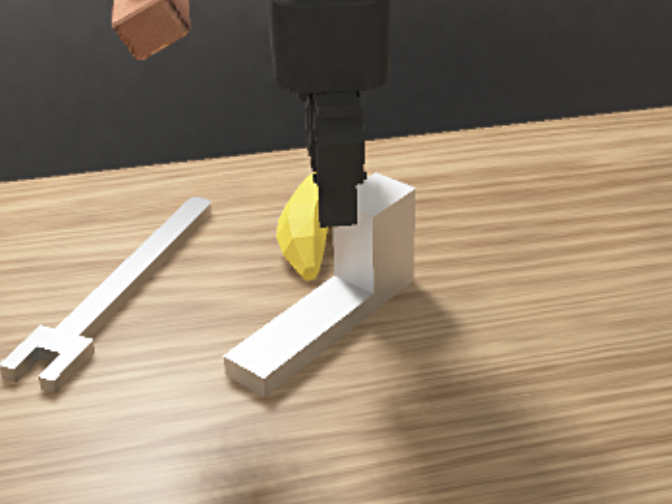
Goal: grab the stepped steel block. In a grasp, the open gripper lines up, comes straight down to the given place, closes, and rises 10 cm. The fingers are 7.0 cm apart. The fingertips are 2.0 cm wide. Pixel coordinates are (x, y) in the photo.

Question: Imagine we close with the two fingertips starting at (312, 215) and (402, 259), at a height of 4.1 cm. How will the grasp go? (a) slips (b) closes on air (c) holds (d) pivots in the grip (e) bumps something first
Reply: c
